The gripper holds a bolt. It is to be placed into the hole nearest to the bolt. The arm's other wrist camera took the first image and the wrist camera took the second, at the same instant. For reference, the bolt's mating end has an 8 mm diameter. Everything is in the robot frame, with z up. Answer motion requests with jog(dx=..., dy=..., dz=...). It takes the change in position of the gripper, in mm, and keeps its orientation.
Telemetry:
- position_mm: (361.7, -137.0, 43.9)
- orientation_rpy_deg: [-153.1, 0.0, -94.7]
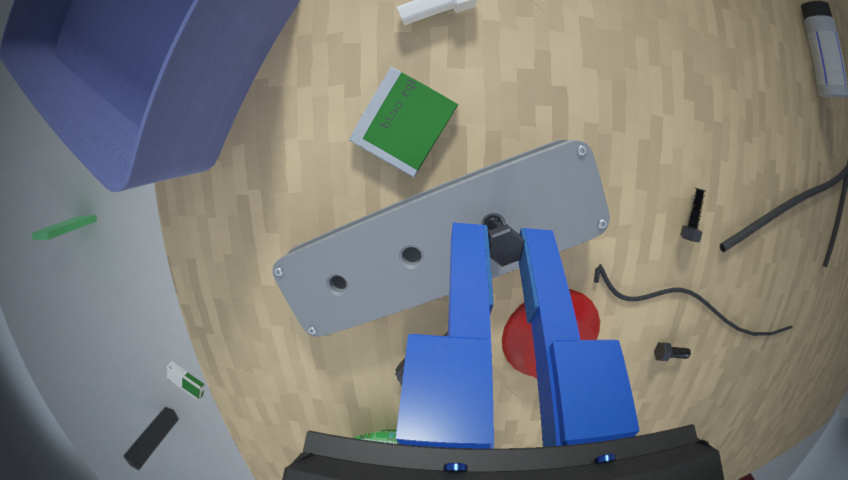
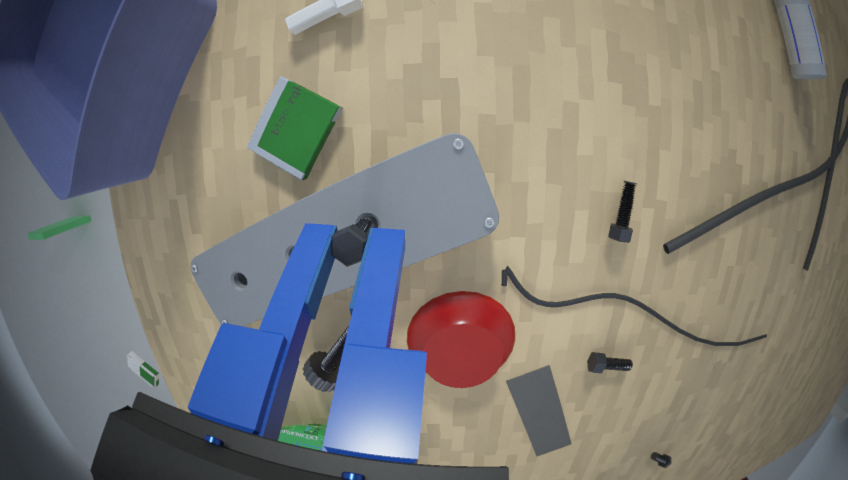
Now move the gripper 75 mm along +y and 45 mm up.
jog(dx=0.0, dy=75.0, dz=45.0)
